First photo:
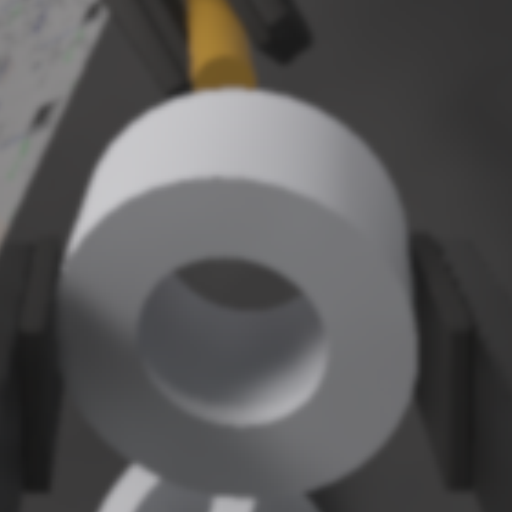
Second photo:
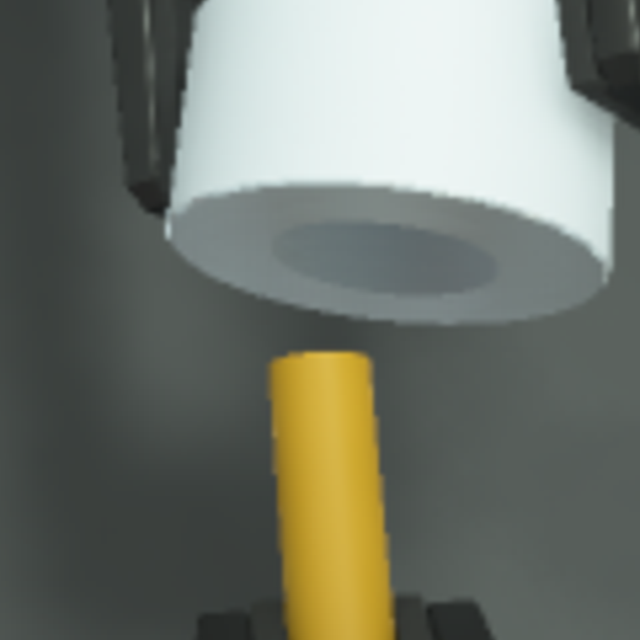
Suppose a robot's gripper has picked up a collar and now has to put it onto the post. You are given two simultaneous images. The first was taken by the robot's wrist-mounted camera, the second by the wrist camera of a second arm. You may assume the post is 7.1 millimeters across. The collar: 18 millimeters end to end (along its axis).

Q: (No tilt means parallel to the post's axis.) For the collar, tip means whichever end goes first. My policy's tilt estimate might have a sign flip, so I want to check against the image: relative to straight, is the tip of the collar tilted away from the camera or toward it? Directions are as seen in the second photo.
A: The tip is tilted toward the camera.

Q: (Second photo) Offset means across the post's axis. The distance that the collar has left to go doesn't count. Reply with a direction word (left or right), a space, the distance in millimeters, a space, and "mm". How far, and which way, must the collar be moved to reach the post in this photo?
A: left 5.4 mm

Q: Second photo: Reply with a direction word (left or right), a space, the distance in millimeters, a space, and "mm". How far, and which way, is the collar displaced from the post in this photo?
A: right 5.4 mm

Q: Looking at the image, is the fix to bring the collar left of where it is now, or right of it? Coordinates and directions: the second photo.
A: The fix is to bring it left.

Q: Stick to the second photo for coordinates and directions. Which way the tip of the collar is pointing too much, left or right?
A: It points too much to the left.

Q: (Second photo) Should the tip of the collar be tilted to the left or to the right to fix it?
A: The tip should be tilted to the right.

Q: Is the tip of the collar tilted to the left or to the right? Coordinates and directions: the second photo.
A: The tip is tilted to the left.

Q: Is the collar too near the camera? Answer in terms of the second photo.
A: No

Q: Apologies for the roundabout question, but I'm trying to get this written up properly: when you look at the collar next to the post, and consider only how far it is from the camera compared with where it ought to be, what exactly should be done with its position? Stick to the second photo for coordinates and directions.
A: Move it closer to the camera
